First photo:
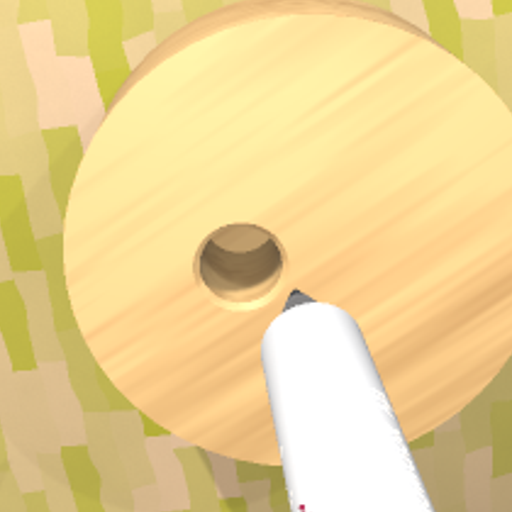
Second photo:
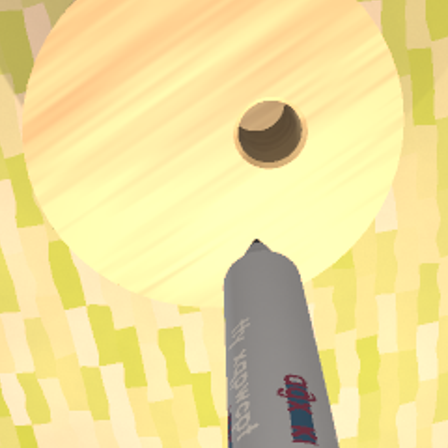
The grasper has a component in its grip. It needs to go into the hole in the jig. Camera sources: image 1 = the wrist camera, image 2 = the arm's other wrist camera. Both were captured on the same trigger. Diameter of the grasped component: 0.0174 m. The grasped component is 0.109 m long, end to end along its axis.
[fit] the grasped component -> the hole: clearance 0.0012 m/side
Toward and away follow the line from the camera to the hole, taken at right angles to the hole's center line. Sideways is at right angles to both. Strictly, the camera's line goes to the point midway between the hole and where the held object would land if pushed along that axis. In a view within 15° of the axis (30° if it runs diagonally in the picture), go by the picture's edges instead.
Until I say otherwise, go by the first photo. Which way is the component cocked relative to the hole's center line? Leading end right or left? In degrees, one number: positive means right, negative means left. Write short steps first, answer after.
Leading end at x=295, y=293
50 mm back along its center line: x=339, y=440
If it were straight, that would be at x=317, y=439
The difference has a component of 22.3 px right
At about 7.07 px/mm, that's 22.3 / 7.07 = 3.2 mm
Its rear end leans asin(3.2 / 50) = 4° that way, so its leading end points left
Answer: -4
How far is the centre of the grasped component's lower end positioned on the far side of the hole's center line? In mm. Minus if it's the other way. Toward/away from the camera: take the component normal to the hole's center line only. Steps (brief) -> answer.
The first photo: leading end at x=295, y=293, hole at x=241, y=267
The second photo: leading end at x=256, y=242, hole at x=270, y=133
Let g be the gap along the axis, d the offset away from the first photo's camera, and s the offset to the right in the first photo
s ≈ 10.8 mm
In the first photo it looks 5.2 mm out along the axis: 0.39 g + 0.92 d - 0.06 s = 5.2
In the second photo it looks 22.8 mm out along the axis: 0.33 g - 0.87 d - 0.35 s = 22.8
Solving: g = 46.0 mm, d = -13.1 mm
Answer: -13.1
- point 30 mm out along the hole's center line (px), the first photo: x=242, y=324
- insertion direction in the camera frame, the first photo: [0.01, -0.27, 0.96]
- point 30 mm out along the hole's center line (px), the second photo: x=287, y=167
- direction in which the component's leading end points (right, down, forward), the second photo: [0.07, -0.27, 0.96]
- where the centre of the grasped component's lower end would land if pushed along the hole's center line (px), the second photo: x=237, y=177
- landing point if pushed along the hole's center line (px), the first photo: x=282, y=211
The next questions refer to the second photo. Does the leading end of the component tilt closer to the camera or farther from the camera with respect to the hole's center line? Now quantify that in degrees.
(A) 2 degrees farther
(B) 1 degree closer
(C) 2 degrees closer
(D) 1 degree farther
A
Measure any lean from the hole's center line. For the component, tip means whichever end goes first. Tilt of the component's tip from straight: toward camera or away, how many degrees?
Away, 2°
